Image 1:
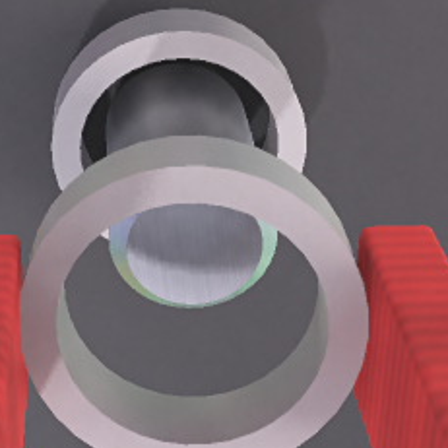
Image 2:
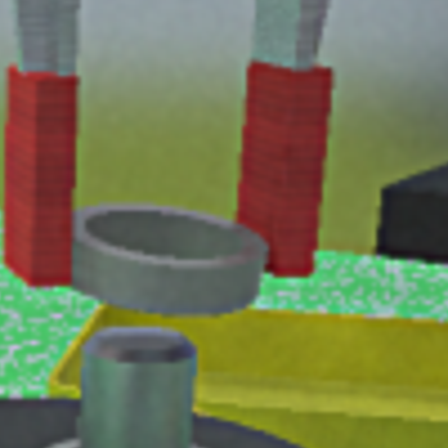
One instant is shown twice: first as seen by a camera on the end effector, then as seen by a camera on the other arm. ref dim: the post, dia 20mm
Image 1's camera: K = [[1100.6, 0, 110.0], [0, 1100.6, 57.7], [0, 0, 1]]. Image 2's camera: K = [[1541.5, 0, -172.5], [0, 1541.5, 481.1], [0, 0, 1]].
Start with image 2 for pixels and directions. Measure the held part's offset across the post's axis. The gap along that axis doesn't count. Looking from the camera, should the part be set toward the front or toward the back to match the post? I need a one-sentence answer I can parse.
It should be set toward the back.
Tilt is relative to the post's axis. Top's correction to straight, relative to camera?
5° away from the camera.
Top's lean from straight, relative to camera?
5° toward the camera.
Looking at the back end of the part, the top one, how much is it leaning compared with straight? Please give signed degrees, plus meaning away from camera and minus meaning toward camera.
-5°
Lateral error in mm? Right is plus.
2.0 mm
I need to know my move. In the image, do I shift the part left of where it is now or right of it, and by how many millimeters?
Left of it, 2.0 mm
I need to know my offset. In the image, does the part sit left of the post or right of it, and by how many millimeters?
Right of it, 2.0 mm
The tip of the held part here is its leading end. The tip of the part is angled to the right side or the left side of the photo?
It is angled to the left side.
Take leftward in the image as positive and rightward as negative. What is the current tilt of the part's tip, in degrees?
6°
